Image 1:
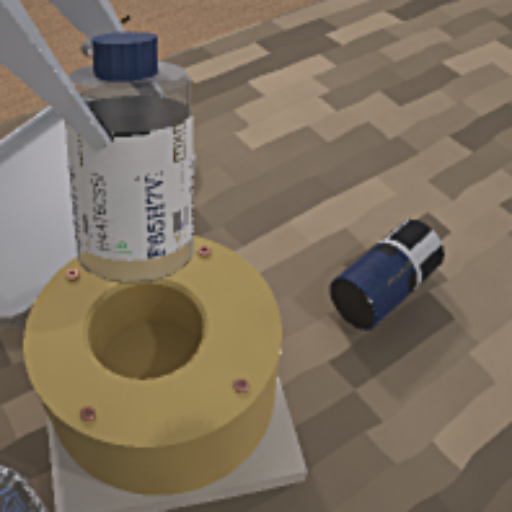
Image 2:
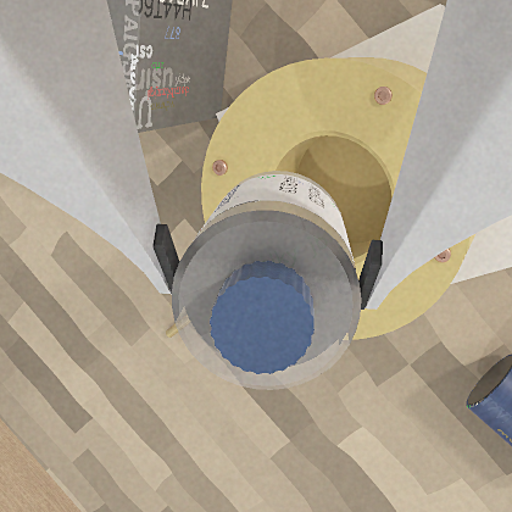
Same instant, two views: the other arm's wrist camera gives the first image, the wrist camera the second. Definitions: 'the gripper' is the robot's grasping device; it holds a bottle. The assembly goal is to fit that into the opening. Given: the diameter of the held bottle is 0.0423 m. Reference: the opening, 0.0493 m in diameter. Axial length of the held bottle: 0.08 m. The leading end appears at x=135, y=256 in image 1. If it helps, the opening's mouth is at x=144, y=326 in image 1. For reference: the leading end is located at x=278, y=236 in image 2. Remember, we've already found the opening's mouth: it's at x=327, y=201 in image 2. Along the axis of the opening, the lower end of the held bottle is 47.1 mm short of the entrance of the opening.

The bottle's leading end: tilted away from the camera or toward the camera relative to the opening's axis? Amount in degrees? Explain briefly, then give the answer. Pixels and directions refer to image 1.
If it were straight, the bottle would be seen about 41° from end-on
It's seen about 61° from end-on
Its tail end leans 61 - 41 = 20° away from the camera, so its leading end points toward the camera
Answer: Toward, 20°
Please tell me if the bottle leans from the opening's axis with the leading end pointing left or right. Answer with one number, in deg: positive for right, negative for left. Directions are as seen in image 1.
-6
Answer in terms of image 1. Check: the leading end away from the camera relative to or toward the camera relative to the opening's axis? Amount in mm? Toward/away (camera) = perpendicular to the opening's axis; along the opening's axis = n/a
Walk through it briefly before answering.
Image 1: leading end at x=135, y=256, opening at x=144, y=326
Image 2: leading end at x=278, y=236, opening at x=327, y=201
Let g be the gap along the axis, d the offset away from image 1's camera, and s the offset to the right in image 1
s ≈ 1.2 mm
In image 1 it looks 26.0 mm out along the axis: 0.57 g + 0.82 d = 26.0
In image 2 it looks 19.0 mm out along the axis: 0.37 g - 0.91 d + 0.18 s = 19.0
Solving: g = 47.5 mm, d = -1.3 mm
Answer: Toward, 1.3 mm
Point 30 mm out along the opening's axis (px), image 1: x=136, y=282
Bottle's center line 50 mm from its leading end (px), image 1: x=128, y=125
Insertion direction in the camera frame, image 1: [0.08, 0.70, 0.71]
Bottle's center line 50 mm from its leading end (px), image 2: x=270, y=282
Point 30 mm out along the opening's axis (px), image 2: x=299, y=219
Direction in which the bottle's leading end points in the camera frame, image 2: [0.02, -0.29, 0.96]
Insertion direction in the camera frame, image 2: [0.36, -0.31, 0.88]
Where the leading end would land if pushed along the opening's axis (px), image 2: x=325, y=205
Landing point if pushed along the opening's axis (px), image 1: x=148, y=328
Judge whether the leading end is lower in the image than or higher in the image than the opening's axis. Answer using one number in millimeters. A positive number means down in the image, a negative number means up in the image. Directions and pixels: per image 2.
1.7
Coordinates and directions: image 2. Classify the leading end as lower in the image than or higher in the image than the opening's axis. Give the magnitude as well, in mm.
Lower, 1.7 mm
